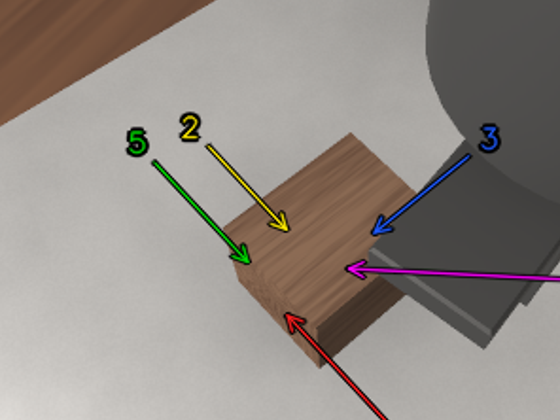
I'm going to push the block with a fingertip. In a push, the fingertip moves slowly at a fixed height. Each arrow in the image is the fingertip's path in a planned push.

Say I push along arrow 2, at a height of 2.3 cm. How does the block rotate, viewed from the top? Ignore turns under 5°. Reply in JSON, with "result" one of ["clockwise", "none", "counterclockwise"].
{"result": "counterclockwise"}
